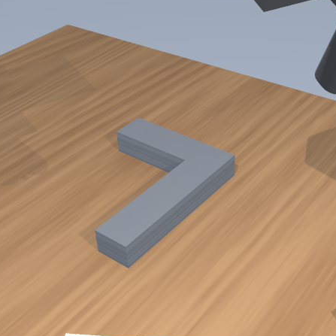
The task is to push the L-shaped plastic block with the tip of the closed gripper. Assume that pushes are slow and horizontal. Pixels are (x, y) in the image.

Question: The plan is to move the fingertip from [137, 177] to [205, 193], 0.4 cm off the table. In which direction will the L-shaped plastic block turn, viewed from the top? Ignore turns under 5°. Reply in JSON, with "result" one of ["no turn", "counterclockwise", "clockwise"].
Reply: {"result": "no turn"}
